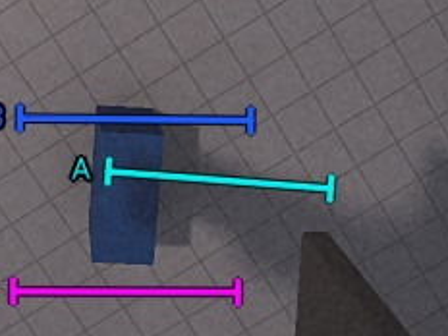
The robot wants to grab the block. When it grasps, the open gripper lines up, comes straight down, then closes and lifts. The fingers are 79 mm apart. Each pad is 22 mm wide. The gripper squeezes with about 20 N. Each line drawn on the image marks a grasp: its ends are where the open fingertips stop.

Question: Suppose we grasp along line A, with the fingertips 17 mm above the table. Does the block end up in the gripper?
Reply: No
